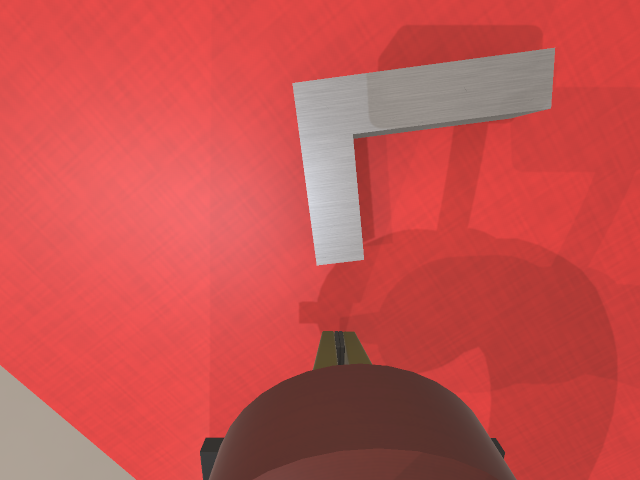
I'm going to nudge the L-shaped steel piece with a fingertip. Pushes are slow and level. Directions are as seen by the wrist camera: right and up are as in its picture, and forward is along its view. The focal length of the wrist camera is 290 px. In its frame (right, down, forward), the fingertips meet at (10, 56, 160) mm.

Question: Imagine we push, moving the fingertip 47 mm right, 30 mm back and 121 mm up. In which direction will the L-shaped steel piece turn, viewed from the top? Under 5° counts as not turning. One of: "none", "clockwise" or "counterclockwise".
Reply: counterclockwise
